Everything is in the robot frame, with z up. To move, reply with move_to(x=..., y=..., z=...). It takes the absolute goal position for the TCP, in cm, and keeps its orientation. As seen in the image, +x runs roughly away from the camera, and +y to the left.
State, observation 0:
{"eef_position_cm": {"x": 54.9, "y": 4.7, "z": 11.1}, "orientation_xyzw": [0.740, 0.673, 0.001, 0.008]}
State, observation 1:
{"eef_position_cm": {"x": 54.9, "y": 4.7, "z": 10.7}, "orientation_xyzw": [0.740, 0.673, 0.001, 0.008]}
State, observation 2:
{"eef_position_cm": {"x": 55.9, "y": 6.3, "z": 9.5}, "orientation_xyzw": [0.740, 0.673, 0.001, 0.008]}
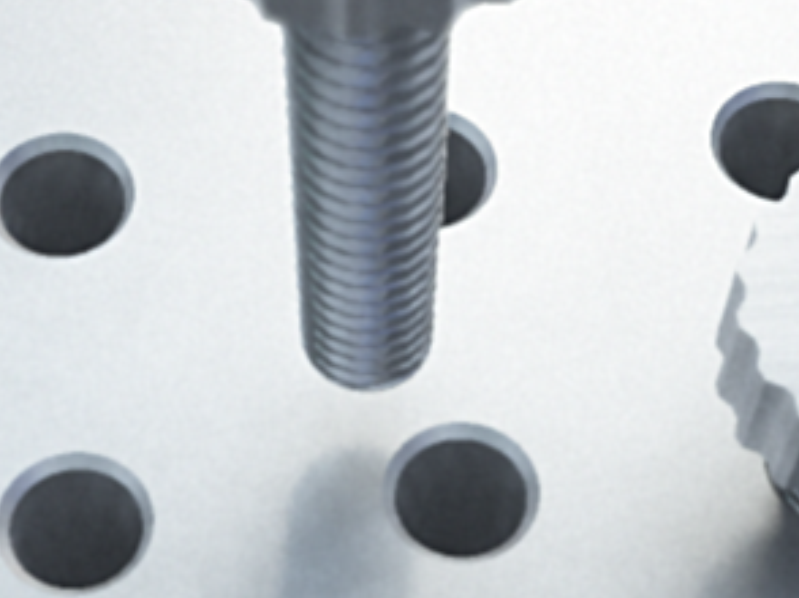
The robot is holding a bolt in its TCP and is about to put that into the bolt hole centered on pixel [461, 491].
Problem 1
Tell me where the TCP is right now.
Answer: {"x": 55.9, "y": 6.3, "z": 9.5}
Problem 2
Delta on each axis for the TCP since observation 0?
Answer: {"x": 1.0, "y": 1.6, "z": -1.6}
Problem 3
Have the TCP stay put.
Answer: move_to(x=55.9, y=6.3, z=9.5)
